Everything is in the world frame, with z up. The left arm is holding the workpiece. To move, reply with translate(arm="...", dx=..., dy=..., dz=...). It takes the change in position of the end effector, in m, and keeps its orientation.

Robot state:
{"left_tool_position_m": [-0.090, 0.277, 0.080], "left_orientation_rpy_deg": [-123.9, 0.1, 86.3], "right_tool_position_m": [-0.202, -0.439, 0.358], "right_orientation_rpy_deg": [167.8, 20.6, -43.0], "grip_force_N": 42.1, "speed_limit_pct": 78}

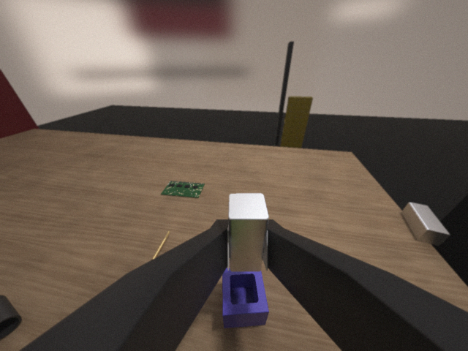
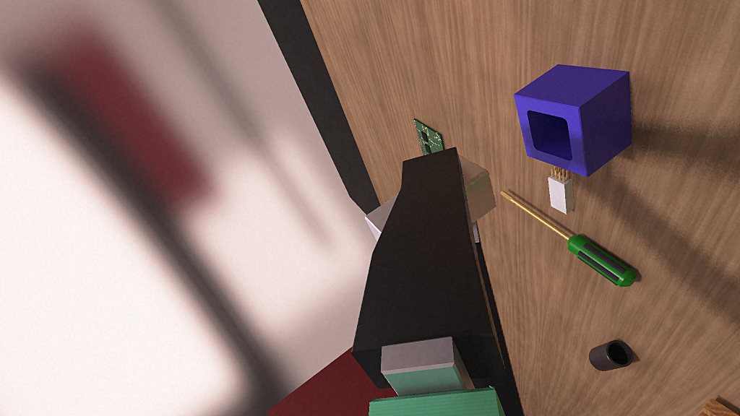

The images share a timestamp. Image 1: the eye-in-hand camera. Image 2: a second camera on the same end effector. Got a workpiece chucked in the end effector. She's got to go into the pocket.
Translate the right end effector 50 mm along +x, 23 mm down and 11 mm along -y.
translate(arm="right", dx=0.050, dy=-0.011, dz=-0.023)

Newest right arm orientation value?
[167.8, 20.6, -43.0]
